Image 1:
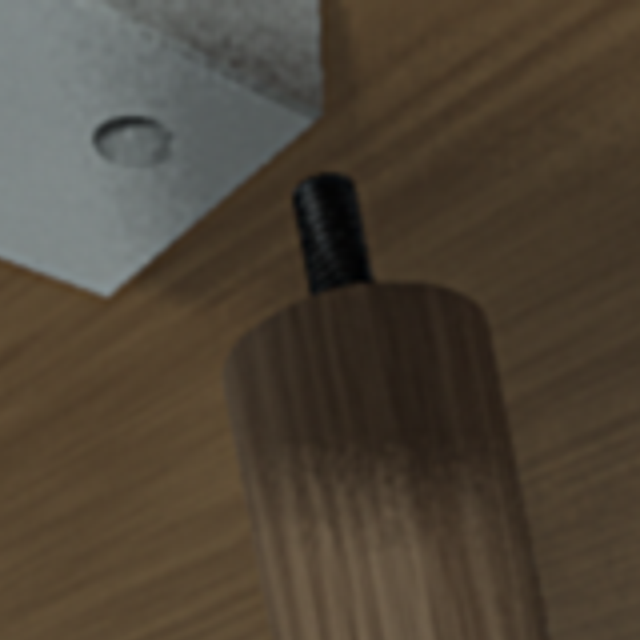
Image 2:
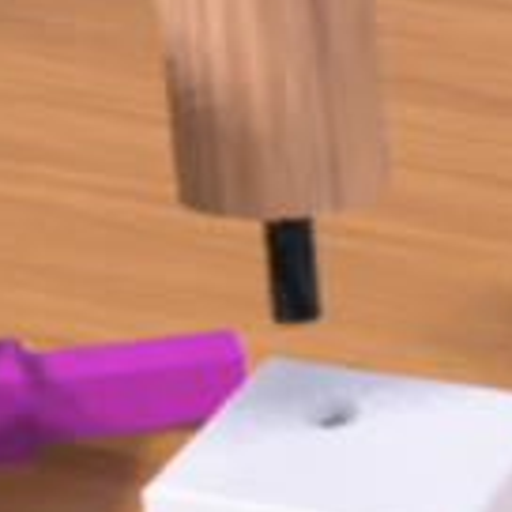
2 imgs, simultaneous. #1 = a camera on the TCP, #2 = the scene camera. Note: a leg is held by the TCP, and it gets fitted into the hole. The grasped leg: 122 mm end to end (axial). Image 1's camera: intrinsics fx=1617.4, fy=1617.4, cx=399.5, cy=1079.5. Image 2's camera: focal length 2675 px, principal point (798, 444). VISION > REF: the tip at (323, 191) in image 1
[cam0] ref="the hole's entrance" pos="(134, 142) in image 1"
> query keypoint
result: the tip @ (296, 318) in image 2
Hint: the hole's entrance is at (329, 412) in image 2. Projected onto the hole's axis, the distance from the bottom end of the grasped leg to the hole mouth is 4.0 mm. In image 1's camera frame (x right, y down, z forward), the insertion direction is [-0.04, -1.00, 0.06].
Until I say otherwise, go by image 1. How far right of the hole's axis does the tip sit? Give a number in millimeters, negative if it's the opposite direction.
16.2
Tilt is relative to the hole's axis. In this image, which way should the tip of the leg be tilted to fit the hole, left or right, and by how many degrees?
Right, 8 degrees
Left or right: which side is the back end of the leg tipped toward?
Right
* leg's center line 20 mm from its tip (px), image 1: (366, 411)
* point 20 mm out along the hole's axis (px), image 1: (142, 367)
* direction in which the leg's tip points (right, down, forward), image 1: [-0.19, -0.98, 0.05]
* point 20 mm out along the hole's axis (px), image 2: (321, 248)
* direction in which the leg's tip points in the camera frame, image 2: [0.02, 0.93, 0.37]
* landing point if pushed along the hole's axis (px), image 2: (298, 348)
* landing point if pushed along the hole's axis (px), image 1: (321, 147)
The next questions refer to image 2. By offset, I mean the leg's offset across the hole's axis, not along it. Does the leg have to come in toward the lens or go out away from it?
in
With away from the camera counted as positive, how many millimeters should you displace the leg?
-15.9 mm
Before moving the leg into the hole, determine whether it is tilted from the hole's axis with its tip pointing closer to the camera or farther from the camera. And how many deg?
8° closer
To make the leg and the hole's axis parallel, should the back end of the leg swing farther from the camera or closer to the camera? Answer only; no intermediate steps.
closer
